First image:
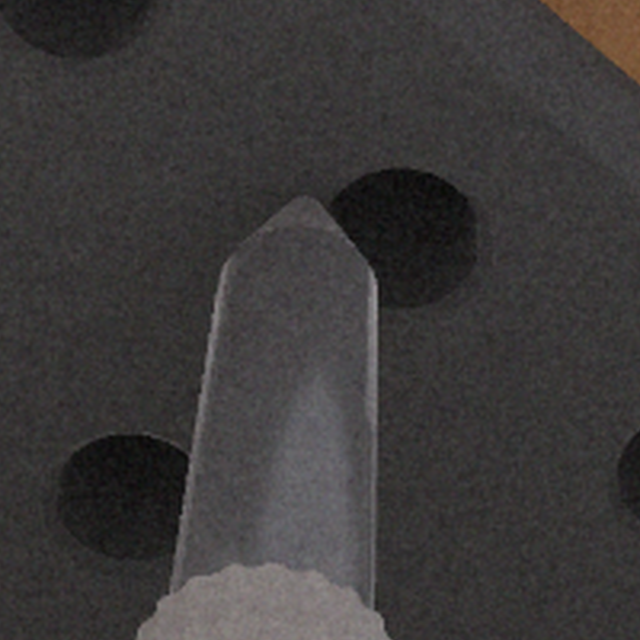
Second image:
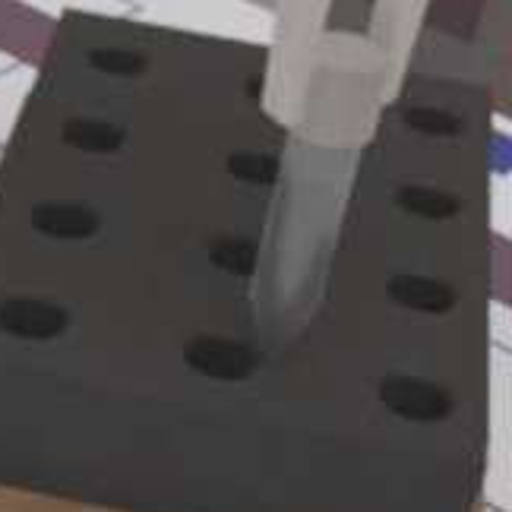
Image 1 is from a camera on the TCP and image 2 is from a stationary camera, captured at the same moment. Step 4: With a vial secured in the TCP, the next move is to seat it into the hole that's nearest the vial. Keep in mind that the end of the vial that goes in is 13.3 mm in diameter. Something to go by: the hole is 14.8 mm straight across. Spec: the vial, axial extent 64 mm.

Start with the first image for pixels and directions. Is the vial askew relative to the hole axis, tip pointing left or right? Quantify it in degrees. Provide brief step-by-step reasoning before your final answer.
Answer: Tip at (304, 211)
30 mm back along its center line: (284, 449)
If it were straight, that would be at (295, 438)
The difference has a component of 10.5 px left
At about 13.79 px/mm, that's 10.5 / 13.79 = 0.8 mm
Its back end leans asin(0.8 / 30) = 2° that way, so its tip points right
=> 2° right

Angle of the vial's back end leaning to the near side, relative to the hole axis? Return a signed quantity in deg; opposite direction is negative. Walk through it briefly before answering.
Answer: If it were straight, the vial would be seen about 32° from end-on
It's seen about 34° from end-on
Its back end leans 34 - 32 = 2° to the far side, so its tip points to the near side
=> -2

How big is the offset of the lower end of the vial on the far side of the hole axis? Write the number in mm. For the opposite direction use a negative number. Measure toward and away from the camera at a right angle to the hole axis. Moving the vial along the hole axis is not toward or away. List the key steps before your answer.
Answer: The first image: tip at (304, 211), hole at (400, 246)
The second image: tip at (271, 351), hole at (221, 353)
Let g be the gap along the axis, d the offset away from the first image's camera, and s the offset to the right in the first image
s ≈ -8.6 mm
In the first image it looks -3.4 mm out along the axis: 0.54 g + 0.84 d + 0.04 s = -3.4
In the second image it looks 2.6 mm out along the axis: 0.82 g + 0.41 d - 0.39 s = 2.6
Solving: g = 1.3 mm, d = -4.5 mm
=> -4.5

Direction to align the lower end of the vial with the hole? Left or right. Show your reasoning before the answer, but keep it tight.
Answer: Tip at (304, 211), hole at (400, 246)
Gap along the axis ≈ 1.2 mm
Pushed straight in, it lands at (305, 204)
Its miss has a component of 95.0 px left
Scale that way ≈ 11.02 px/mm
Offset = 95.0 / 11.02 = 8.6 mm
=> right
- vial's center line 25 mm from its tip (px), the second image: (298, 241)
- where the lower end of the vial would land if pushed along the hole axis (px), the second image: (269, 356)
